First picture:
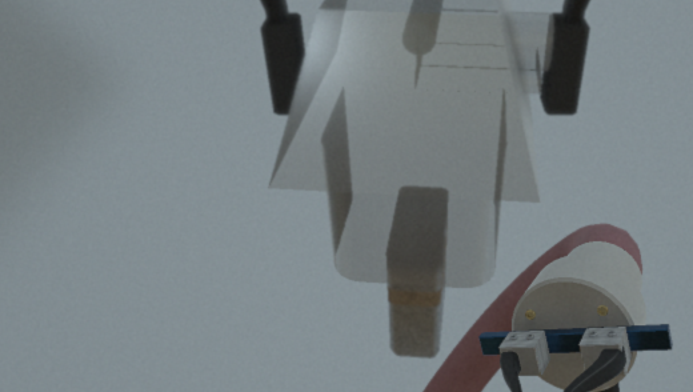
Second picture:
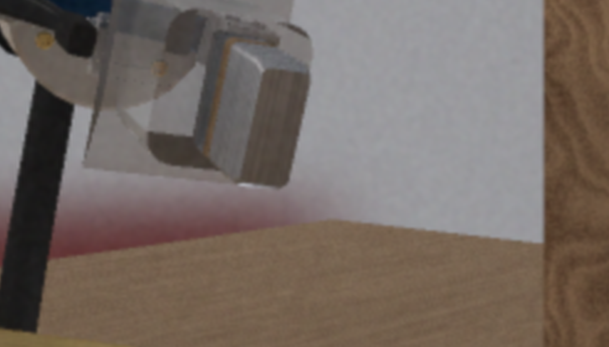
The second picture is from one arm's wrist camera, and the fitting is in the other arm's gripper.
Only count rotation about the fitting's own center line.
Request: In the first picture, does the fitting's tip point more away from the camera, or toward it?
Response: Away

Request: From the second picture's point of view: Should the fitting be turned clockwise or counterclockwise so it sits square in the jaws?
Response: Clockwise
